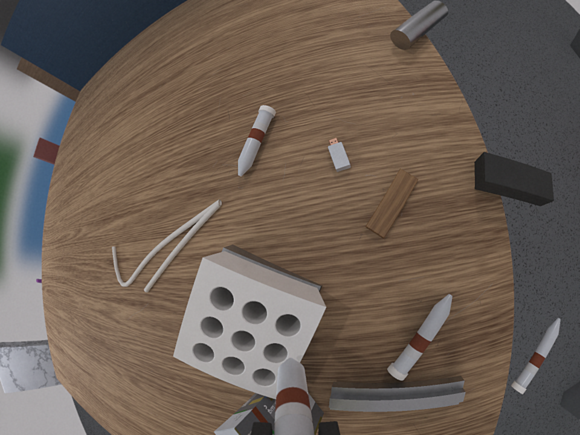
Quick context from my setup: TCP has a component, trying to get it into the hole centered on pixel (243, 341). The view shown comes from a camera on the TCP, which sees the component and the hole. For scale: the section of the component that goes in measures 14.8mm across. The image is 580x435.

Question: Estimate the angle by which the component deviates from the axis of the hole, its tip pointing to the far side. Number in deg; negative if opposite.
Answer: 1

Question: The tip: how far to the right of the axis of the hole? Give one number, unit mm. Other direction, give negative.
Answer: 31.0

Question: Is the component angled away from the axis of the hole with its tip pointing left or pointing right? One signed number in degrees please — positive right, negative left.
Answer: -1
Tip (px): (290, 360)
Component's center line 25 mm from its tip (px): (291, 383)
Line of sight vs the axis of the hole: 29°
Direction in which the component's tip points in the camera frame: [-0.02, 0.08, 1.00]
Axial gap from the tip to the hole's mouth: 9.0 mm
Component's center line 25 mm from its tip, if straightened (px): (290, 383)
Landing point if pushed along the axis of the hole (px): (290, 353)
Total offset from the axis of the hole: 31.1 mm
